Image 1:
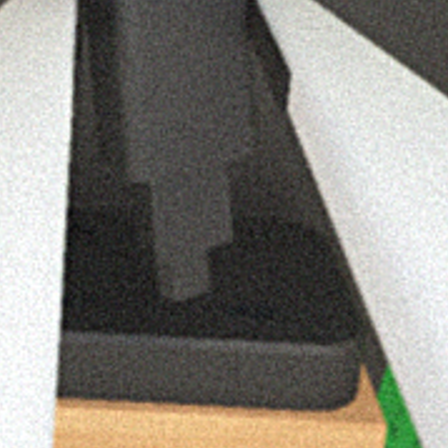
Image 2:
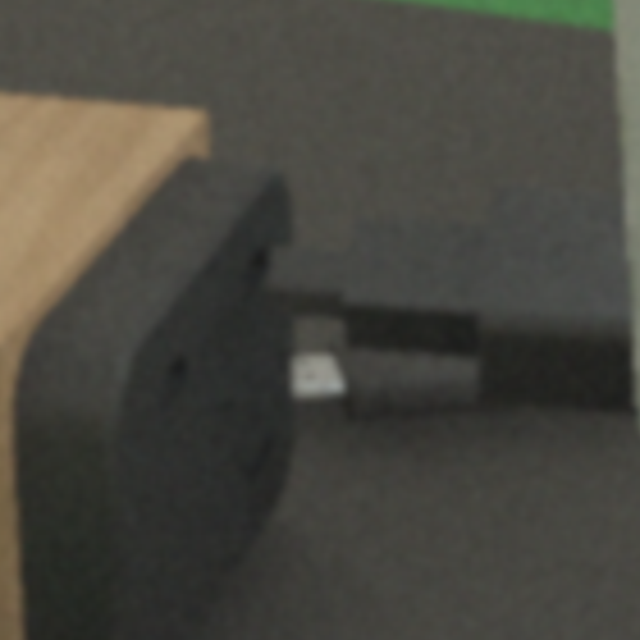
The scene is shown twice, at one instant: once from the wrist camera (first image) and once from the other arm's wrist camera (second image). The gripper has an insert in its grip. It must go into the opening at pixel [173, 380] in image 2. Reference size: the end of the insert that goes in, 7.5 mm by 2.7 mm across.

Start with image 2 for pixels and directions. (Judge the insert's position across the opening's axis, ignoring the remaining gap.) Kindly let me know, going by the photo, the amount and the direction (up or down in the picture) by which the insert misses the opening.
Up, 10.6 mm
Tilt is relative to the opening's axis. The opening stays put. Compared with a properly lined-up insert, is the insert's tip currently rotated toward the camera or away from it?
The tip is rotated 8° toward the camera.
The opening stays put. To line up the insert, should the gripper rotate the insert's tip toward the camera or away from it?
Rotate the tip 8° away from the camera.
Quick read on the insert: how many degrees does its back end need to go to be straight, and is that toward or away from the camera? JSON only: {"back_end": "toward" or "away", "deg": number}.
{"back_end": "toward", "deg": 8}
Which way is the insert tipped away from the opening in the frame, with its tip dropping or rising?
dropping
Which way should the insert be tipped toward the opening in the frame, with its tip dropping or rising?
rising
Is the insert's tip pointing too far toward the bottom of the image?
Yes
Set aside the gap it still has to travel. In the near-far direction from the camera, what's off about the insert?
It's too far from the camera.
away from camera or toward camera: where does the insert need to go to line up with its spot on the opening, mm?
toward camera, 5.6 mm
